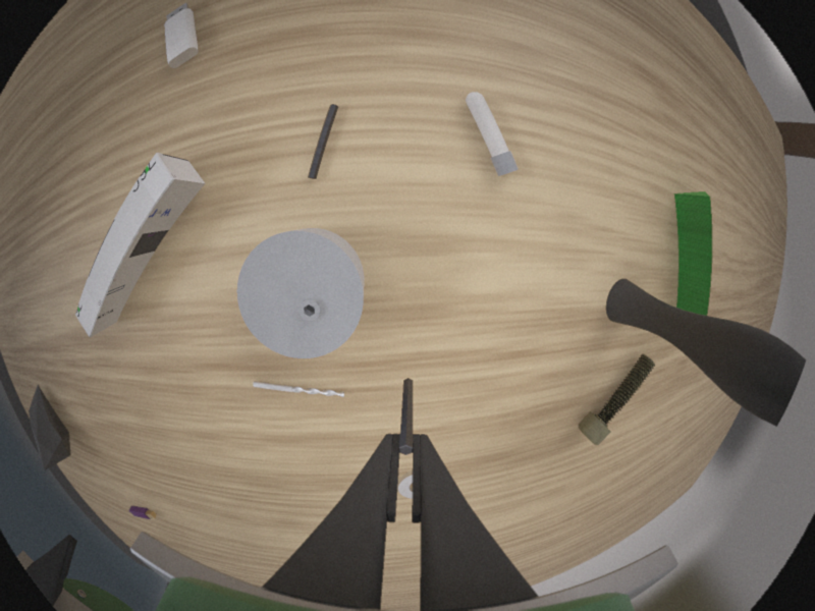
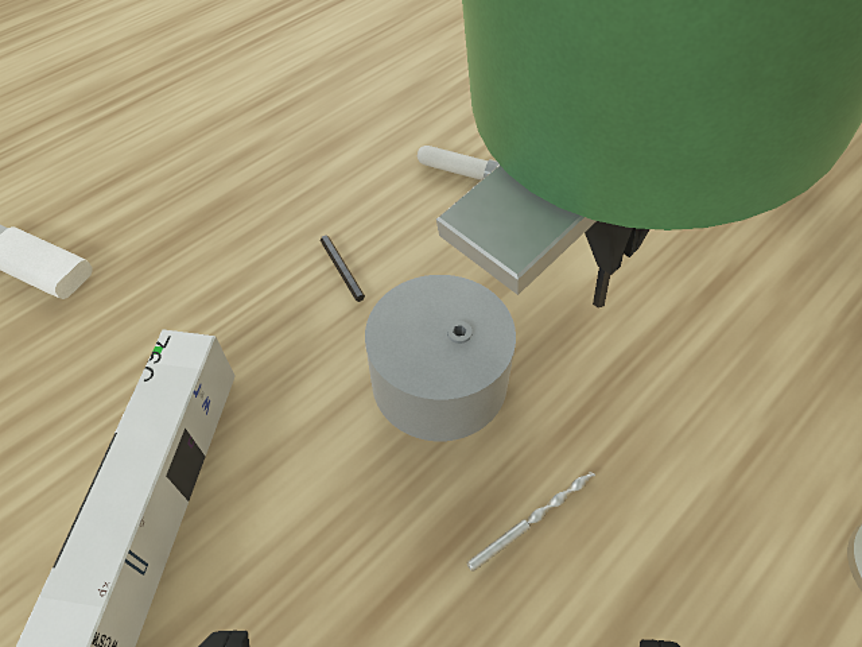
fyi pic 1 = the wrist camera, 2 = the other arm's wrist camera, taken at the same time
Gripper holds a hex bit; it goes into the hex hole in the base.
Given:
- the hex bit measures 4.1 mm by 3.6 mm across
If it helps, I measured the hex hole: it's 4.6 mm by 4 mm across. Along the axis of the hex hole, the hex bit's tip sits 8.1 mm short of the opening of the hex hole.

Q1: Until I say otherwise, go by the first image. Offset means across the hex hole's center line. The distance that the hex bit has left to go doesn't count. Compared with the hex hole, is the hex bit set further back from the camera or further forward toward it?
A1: Further back

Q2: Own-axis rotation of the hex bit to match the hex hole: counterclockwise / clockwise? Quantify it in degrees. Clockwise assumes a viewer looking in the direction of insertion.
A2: Clockwise, 2 degrees

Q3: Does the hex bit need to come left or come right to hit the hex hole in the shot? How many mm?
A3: Left, 37 mm

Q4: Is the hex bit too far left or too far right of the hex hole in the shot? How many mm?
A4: Right, 37 mm
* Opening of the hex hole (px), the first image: [309, 310]
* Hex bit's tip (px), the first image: [408, 382]
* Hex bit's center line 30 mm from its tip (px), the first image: [406, 437]
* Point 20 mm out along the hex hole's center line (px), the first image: [296, 332]
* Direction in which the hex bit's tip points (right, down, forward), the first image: [0.03, -0.30, 0.95]
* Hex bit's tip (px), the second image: [598, 302]
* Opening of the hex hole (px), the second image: [459, 330]
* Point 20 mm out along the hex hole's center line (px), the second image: [461, 291]
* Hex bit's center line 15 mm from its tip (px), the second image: [603, 276]
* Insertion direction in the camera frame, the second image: [0.00, 0.56, 0.83]
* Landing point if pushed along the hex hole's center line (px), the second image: [593, 318]
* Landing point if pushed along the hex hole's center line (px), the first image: [405, 370]
